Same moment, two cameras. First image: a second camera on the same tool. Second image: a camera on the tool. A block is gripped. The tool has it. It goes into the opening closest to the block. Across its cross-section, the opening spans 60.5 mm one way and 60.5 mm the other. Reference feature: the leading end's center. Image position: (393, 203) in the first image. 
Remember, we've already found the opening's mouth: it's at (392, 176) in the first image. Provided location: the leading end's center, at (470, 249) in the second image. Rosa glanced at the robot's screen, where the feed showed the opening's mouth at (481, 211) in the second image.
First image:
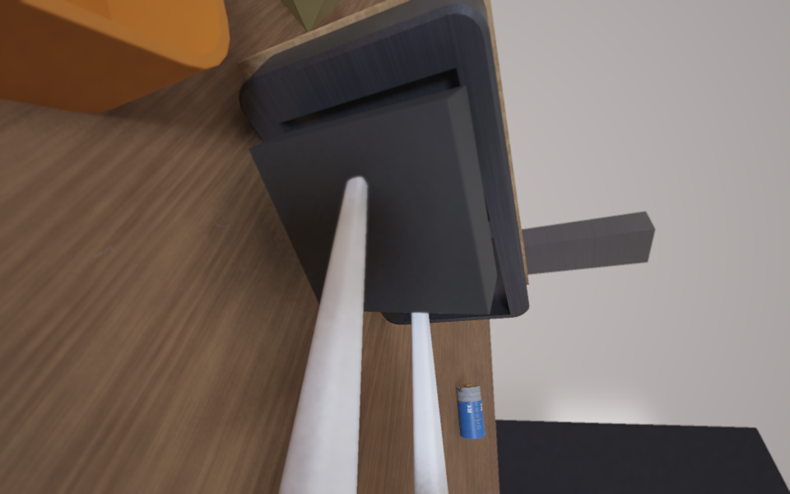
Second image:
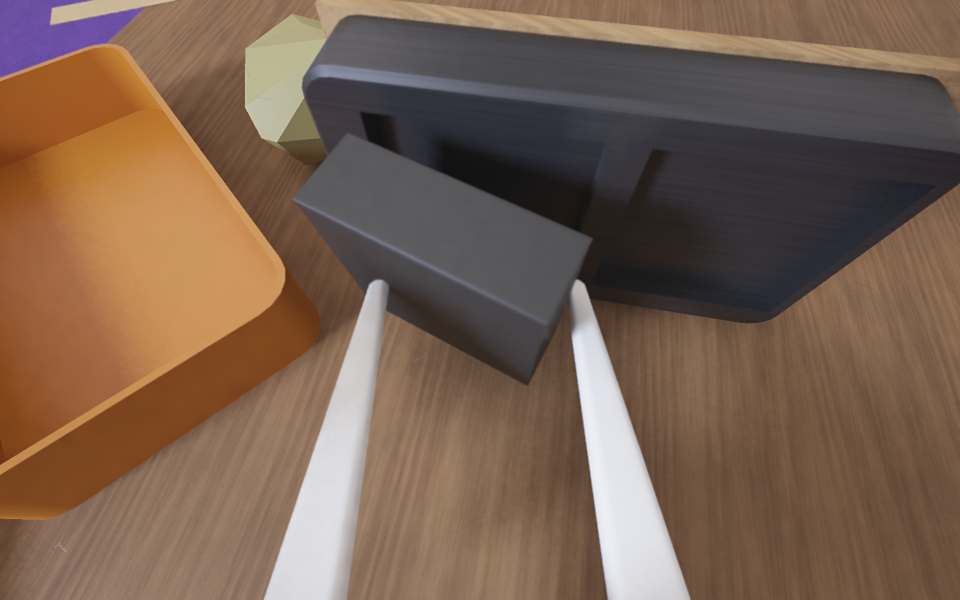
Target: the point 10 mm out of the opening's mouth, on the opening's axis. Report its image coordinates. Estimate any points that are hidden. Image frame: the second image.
(474, 238)
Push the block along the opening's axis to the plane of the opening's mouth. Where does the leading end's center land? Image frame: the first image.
(399, 174)
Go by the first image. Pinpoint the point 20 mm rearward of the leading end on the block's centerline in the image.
(369, 231)
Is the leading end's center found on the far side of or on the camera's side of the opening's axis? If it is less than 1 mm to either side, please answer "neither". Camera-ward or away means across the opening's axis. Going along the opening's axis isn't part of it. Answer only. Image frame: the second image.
camera's side
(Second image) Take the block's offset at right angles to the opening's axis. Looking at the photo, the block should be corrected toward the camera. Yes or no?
No
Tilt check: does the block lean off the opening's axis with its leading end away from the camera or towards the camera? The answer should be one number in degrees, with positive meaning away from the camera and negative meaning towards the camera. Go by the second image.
-10
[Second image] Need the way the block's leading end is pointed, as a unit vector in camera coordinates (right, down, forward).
[0.48, -0.82, 0.31]
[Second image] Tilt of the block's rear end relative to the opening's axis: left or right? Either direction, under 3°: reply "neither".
left
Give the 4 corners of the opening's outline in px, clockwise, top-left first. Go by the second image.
(359, 111), (610, 143), (564, 280), (400, 254)
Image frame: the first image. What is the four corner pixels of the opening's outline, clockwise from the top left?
(278, 123), (456, 67), (490, 221), (353, 242)
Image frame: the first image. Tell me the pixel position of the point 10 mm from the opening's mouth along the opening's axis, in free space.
(389, 193)
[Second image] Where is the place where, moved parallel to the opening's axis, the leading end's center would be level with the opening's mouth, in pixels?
(481, 206)
